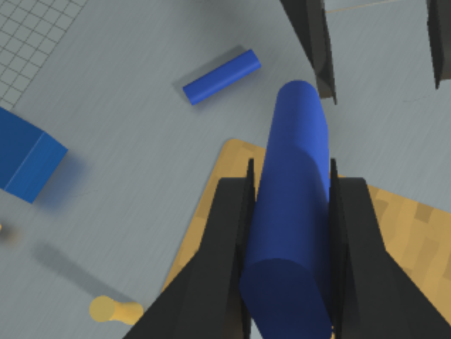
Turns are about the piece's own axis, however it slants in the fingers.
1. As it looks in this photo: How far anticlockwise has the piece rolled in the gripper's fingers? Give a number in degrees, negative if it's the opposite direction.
17.8
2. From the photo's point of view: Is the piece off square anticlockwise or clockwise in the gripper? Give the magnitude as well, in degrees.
17.8° anticlockwise
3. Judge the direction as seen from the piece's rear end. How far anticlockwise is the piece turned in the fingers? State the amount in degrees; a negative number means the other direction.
17.8
